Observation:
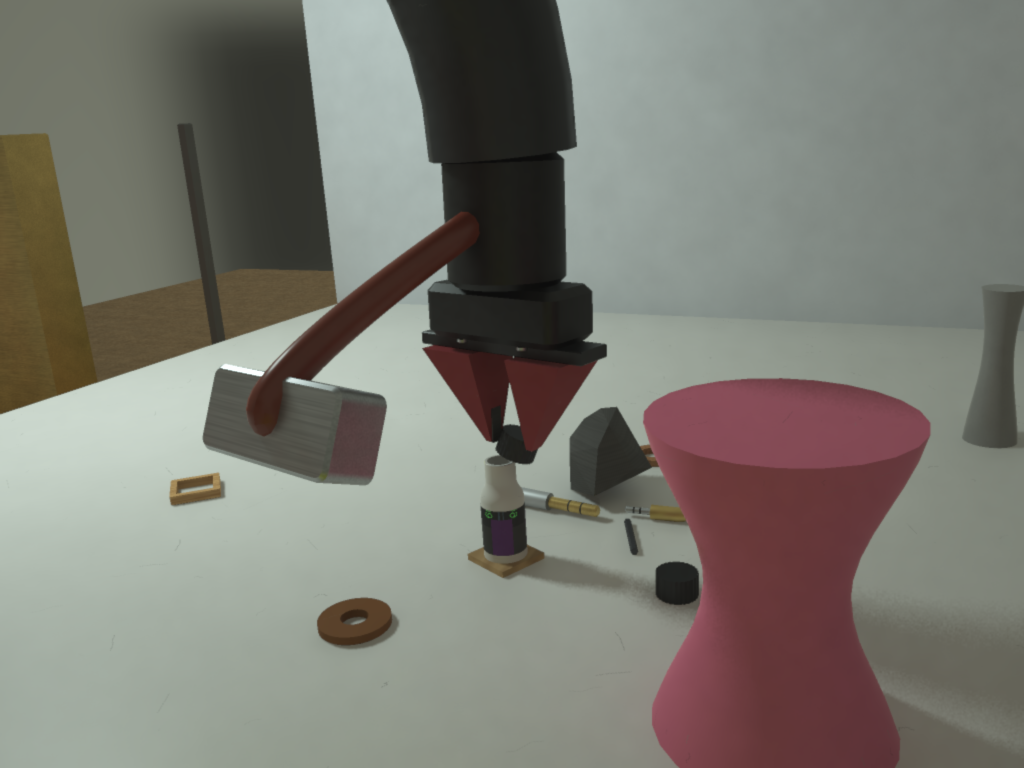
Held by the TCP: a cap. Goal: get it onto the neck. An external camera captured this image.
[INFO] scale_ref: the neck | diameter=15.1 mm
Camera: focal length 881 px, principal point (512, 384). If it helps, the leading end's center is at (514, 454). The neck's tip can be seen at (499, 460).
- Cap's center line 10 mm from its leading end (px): (521, 435)
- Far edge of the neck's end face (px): (499, 454)
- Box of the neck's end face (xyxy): [484, 454, 515, 466]
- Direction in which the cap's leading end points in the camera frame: [-0.32, 0.90, 0.29]
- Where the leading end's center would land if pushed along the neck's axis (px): (515, 463)
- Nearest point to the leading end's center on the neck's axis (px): (499, 451)
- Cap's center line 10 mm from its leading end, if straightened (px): (513, 434)
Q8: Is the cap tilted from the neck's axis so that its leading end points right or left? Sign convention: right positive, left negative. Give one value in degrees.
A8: -22
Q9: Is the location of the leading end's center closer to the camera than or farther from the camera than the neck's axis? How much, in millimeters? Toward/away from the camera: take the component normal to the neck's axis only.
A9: Closer, 6.0 mm
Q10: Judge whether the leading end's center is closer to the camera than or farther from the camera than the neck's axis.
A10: Closer
